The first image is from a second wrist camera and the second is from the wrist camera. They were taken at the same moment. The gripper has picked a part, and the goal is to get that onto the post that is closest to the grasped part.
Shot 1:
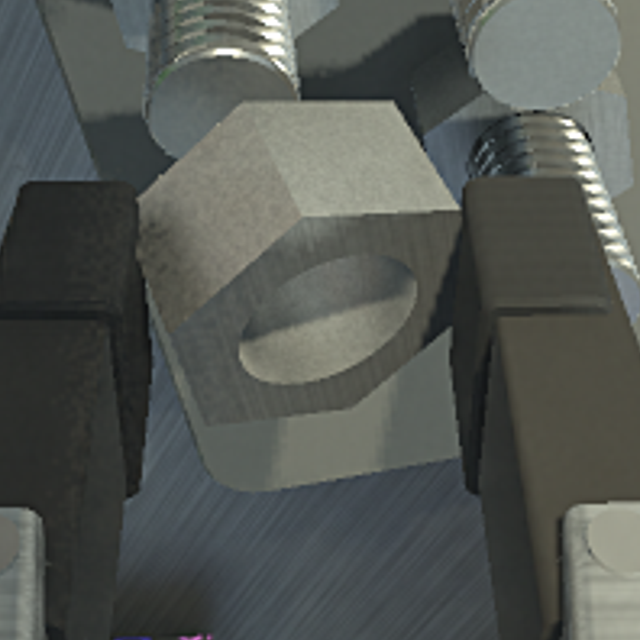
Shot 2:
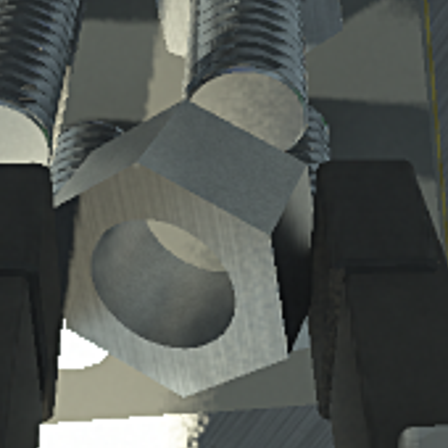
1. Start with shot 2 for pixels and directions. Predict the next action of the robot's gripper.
Swing the part's back end 18° to the right and 8° away from the viewer, pivoting on its leading end. Shift the part 4.2 mm to the right and 1.2 mm toward the viewer. Then guide it straight on.
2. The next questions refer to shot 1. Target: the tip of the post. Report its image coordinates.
(222, 114)
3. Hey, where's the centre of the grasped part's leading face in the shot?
(271, 205)
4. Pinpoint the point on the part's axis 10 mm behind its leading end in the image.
(313, 288)
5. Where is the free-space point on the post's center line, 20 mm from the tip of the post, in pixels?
(227, 253)
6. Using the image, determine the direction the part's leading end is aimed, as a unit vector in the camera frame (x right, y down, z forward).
[-0.37, -0.62, 0.69]
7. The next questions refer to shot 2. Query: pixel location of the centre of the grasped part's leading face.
(206, 212)
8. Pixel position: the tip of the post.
(244, 118)
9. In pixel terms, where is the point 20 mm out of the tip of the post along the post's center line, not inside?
(243, 236)
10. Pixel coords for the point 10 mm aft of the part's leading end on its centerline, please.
(174, 264)
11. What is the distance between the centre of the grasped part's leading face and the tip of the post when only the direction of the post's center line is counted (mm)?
15.3 mm
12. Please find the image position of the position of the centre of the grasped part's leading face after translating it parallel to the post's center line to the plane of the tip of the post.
(210, 125)
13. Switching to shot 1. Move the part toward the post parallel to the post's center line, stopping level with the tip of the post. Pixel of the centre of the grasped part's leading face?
(264, 103)
